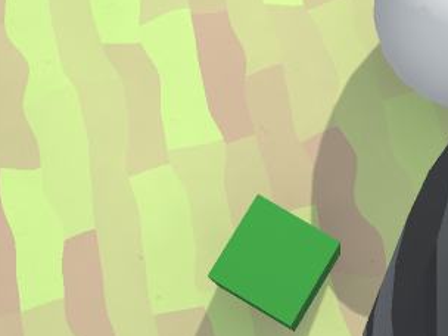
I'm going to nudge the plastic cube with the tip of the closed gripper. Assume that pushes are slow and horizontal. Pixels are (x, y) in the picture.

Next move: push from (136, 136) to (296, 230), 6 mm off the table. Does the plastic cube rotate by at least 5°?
Yes.

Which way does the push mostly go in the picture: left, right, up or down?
right
